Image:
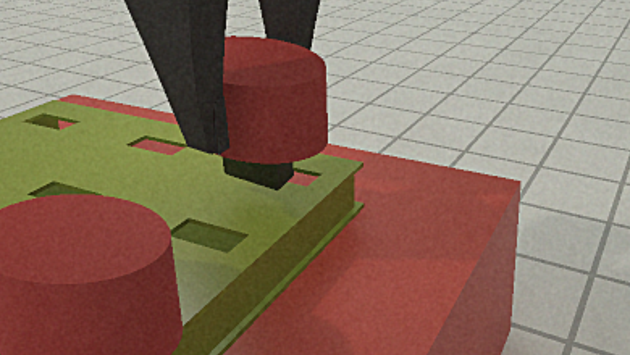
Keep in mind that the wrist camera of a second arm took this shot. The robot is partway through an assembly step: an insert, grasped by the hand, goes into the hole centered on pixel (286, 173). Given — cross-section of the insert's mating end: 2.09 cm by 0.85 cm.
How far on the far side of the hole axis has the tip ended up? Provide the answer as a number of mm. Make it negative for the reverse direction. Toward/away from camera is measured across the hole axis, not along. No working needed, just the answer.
-12.9
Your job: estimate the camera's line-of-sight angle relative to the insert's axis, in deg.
56.1
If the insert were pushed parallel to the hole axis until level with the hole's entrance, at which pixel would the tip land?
(260, 194)
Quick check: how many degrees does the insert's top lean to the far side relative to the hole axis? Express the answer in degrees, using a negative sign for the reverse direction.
-7.1
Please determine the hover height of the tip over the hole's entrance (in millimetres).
6.6
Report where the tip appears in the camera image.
(259, 176)
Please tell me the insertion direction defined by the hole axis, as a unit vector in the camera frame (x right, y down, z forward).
[0.00, 0.95, 0.32]
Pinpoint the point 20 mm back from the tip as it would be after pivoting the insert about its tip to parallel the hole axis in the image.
(254, 118)
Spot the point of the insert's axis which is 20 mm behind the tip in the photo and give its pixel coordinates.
(254, 121)
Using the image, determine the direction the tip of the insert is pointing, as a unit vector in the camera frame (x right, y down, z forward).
[-0.02, 0.90, 0.43]
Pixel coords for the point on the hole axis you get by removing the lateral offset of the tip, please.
(285, 156)
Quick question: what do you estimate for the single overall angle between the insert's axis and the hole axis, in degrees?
7.1
